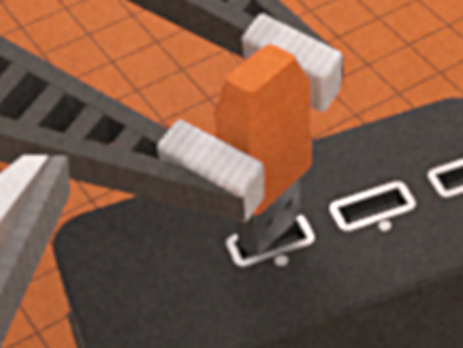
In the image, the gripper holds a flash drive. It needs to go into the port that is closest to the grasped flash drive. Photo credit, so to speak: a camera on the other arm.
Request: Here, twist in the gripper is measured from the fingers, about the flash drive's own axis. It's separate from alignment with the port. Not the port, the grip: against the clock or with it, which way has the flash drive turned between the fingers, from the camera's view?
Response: with

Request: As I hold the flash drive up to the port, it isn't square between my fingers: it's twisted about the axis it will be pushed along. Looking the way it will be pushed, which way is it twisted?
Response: Clockwise

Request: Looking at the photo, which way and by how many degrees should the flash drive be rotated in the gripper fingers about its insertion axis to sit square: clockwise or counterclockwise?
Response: counterclockwise, 5°

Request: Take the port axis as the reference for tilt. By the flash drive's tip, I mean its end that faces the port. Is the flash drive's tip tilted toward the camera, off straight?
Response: Yes.

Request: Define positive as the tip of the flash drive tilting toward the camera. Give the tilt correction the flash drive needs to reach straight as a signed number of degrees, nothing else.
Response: -3

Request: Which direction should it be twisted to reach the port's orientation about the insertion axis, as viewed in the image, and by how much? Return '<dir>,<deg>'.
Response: clockwise,30
